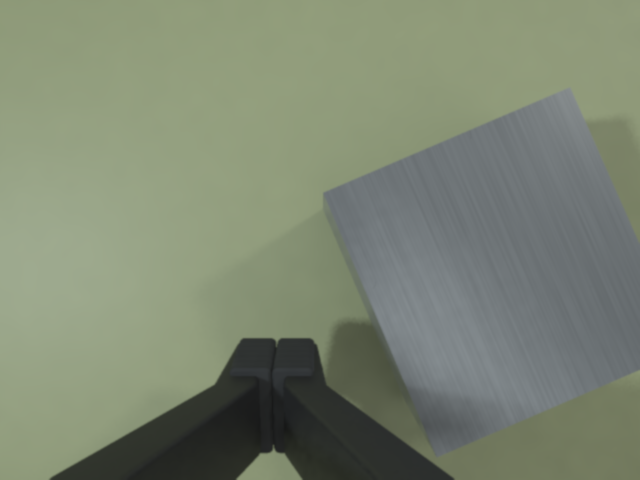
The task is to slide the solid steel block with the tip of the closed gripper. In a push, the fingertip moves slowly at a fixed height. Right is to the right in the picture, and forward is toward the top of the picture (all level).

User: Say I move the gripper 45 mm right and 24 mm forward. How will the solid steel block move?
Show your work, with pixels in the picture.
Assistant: The push goes from (278, 376) to (474, 271).
In the picture, it goes mostly right.
The center of mass is at (475, 268). Projected to the push's height, it's at (487, 269).
The push's line passes through the center of mass.
Pushing right, through the center of mass, slides it with almost no turn.
Answer: It slides along with almost no turn.
